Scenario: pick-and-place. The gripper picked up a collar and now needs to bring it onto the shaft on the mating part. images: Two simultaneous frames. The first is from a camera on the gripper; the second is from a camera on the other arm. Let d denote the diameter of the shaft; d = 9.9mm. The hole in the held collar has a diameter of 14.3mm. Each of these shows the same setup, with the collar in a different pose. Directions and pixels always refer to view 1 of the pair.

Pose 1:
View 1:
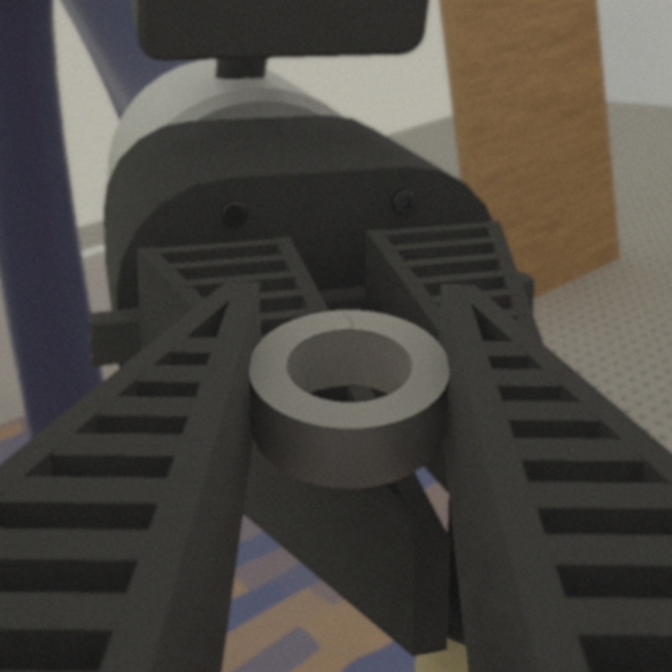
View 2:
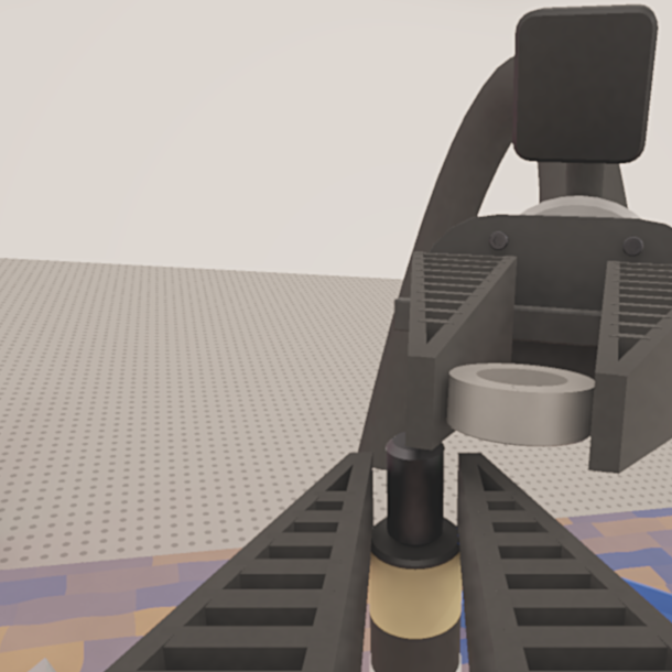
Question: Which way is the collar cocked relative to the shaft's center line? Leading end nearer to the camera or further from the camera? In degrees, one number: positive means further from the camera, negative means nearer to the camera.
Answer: 9
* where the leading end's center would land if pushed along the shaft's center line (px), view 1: (348, 457)

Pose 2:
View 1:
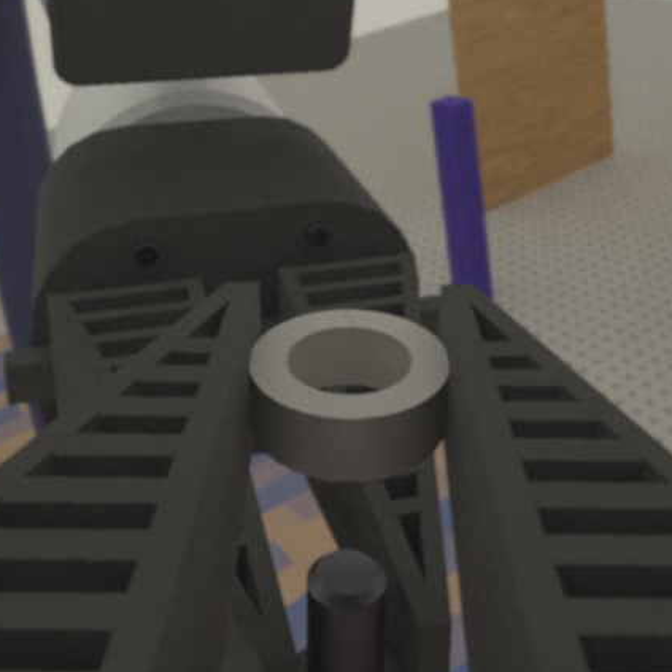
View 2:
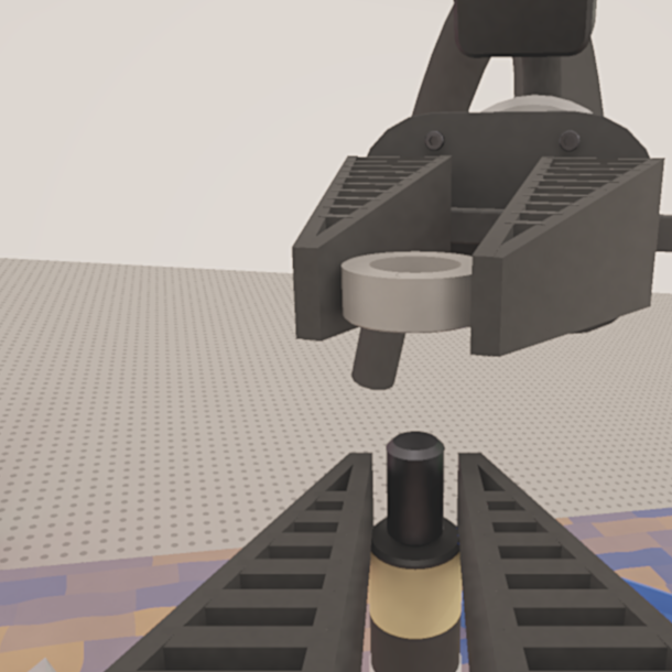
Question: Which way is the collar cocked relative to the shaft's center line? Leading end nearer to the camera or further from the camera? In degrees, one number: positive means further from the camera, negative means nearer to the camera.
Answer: 0
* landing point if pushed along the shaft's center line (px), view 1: (346, 571)

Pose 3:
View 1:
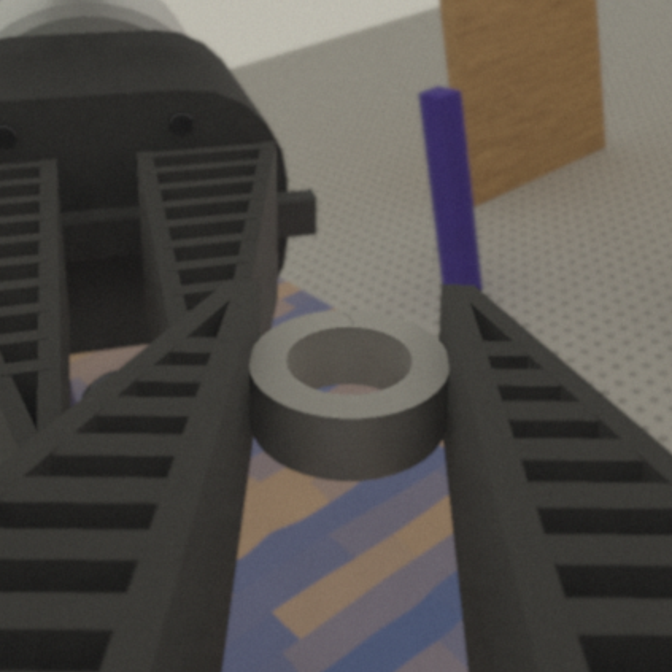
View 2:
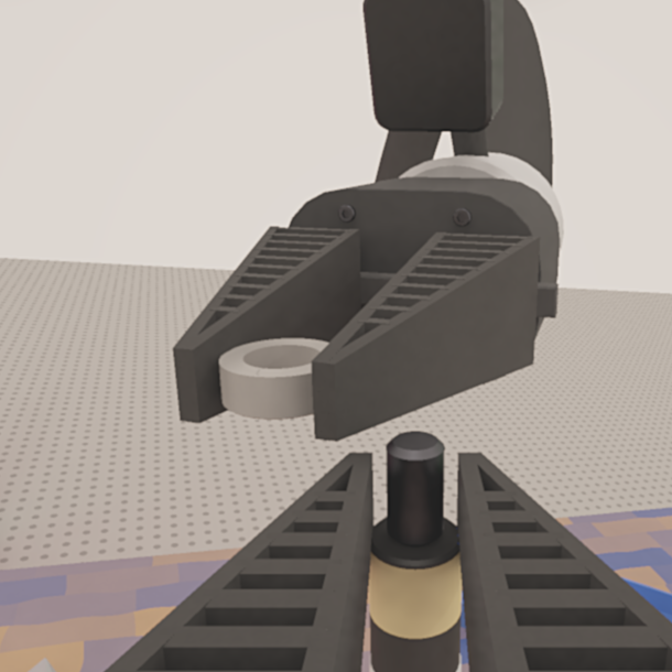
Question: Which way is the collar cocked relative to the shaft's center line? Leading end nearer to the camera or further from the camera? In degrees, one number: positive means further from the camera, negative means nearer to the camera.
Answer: 0
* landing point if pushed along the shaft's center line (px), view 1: (348, 429)

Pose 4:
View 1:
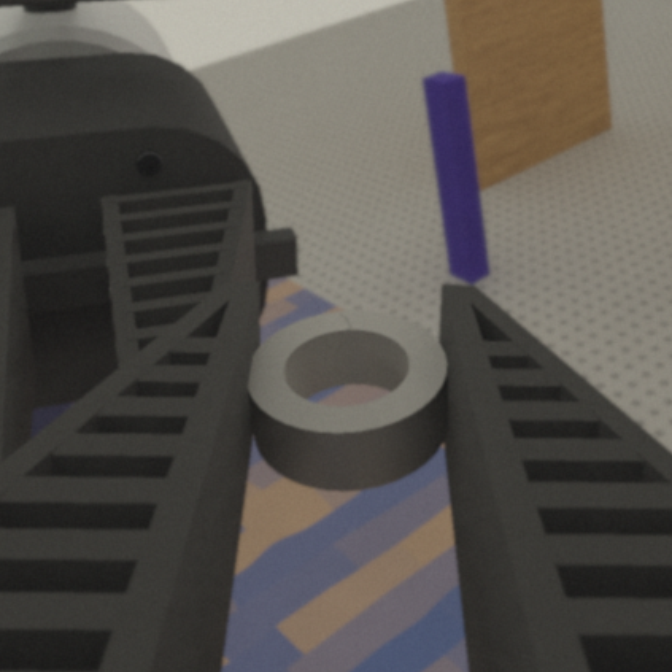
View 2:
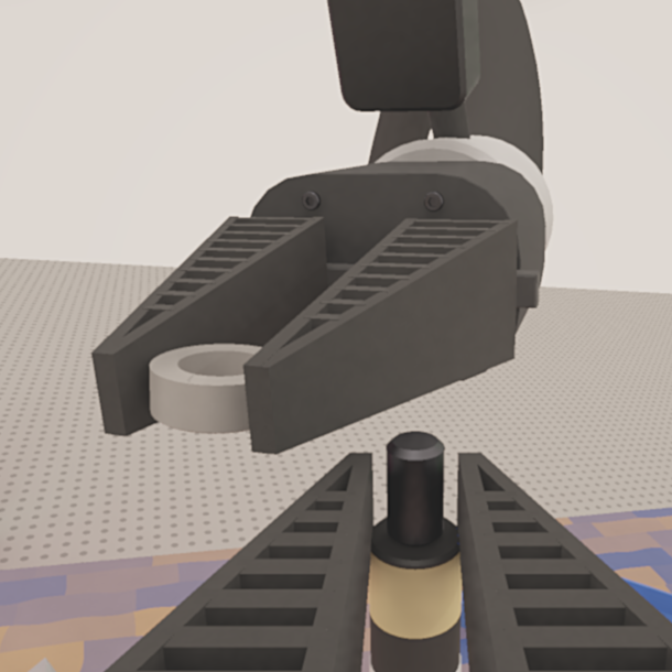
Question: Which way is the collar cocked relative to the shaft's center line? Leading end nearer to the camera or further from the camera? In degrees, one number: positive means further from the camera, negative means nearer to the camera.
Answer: 2
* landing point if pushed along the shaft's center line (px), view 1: (351, 455)
